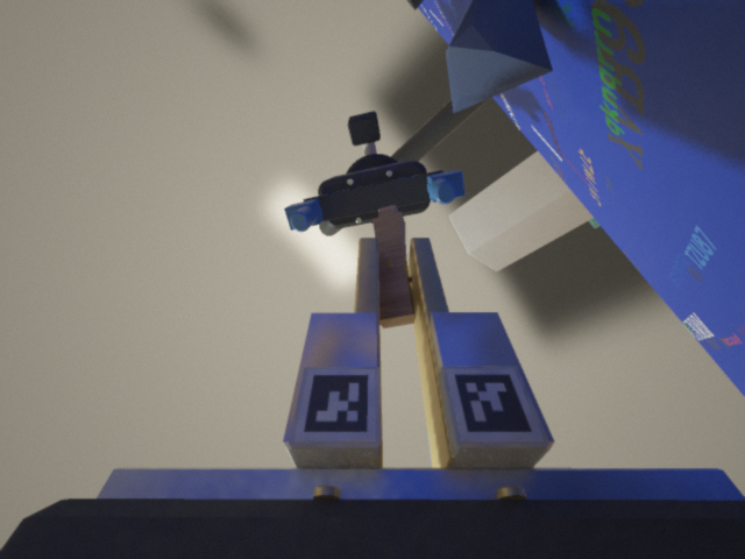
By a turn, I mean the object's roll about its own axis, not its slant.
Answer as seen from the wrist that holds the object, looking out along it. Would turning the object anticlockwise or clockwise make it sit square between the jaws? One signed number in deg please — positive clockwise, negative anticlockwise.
19
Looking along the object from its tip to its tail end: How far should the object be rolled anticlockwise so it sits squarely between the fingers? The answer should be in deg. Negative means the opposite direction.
19
